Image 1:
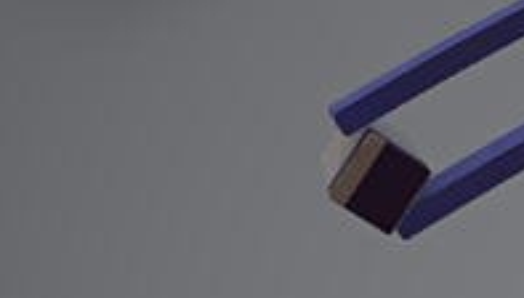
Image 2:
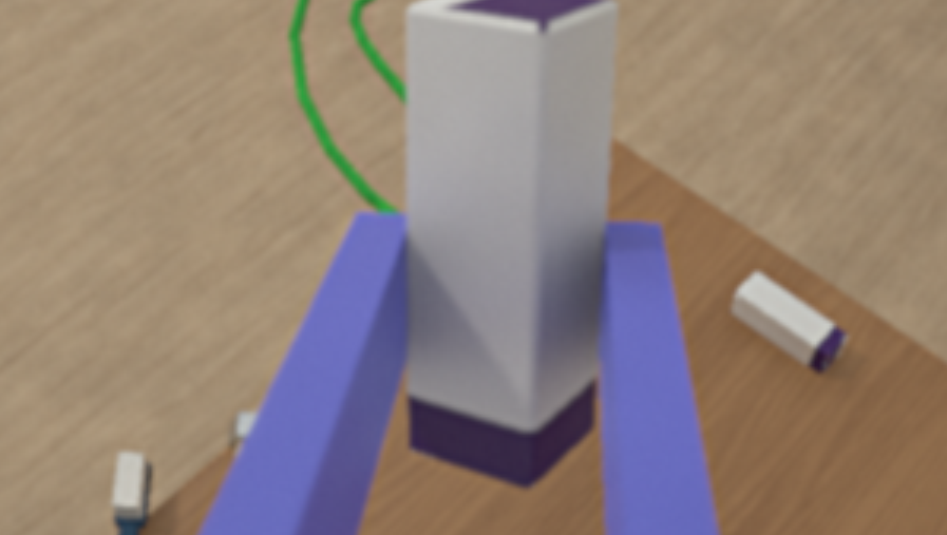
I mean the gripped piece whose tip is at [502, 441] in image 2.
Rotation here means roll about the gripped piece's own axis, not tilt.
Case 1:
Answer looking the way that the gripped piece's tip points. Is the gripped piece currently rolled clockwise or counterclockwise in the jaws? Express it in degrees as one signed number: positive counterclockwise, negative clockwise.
-27.1
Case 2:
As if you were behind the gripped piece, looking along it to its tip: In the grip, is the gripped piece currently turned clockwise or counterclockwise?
clockwise
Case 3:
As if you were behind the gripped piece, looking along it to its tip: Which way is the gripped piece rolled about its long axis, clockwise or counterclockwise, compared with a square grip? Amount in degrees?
27.1 degrees clockwise
